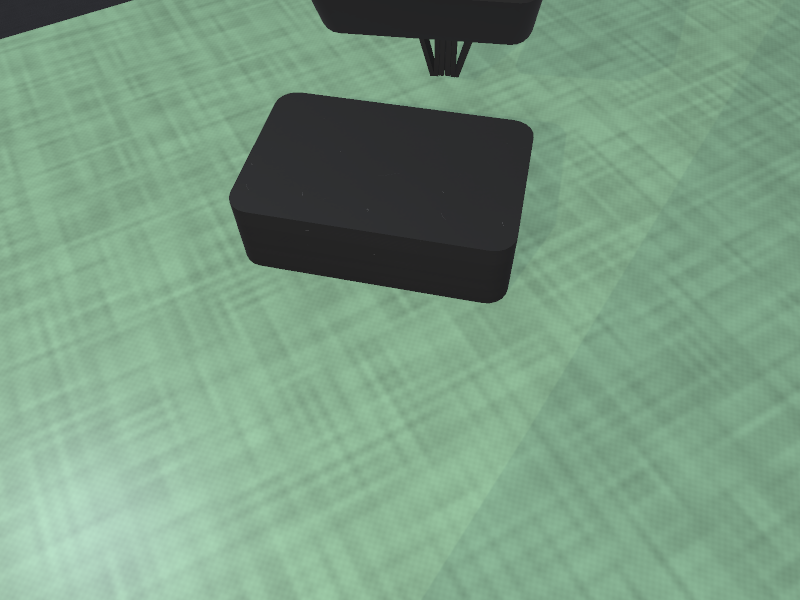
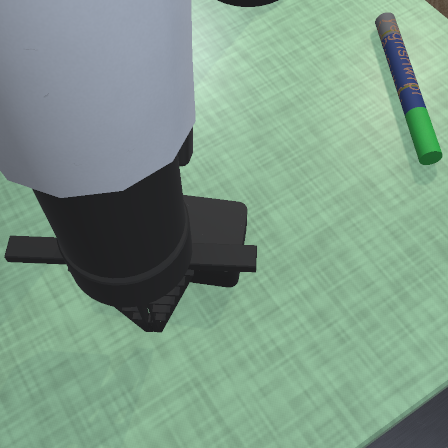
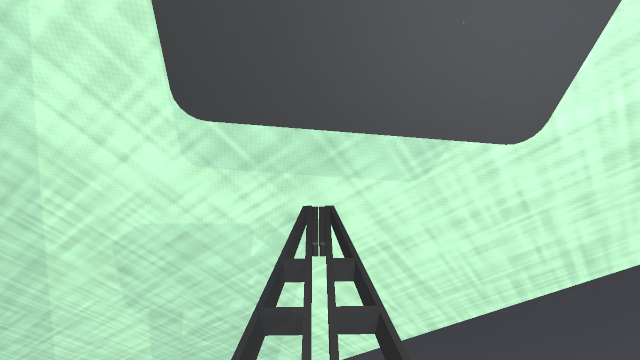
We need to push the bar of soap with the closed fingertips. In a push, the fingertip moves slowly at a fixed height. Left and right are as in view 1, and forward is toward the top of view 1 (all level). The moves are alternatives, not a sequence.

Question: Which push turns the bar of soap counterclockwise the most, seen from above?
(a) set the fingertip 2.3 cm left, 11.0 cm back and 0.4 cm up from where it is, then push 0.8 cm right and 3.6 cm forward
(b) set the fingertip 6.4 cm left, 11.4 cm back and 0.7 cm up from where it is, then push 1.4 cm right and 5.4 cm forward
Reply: (a)

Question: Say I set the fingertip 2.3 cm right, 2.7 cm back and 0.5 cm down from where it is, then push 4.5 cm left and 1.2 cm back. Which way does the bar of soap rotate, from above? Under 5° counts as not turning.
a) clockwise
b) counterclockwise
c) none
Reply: b

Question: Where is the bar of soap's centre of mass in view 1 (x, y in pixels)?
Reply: [387, 192]

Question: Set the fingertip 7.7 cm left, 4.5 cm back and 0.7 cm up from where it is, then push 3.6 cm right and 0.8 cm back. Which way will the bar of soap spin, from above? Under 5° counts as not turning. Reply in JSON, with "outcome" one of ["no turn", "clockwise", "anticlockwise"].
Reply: {"outcome": "no turn"}

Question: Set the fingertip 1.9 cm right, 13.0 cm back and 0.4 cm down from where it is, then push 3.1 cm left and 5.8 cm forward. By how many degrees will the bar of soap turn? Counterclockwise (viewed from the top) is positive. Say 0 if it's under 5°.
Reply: 6

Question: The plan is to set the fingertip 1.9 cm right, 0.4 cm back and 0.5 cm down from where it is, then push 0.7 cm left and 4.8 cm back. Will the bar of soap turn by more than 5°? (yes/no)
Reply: yes

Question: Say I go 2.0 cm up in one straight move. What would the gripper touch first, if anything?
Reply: Nothing

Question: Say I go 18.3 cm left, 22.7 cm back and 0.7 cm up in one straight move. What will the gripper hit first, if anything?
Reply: The bar of soap

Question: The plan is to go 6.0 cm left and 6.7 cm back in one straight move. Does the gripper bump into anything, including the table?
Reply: Yes.

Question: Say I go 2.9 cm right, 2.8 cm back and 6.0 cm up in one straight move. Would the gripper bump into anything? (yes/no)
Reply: no

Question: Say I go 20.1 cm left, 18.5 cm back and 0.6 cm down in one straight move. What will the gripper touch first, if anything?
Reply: The bar of soap
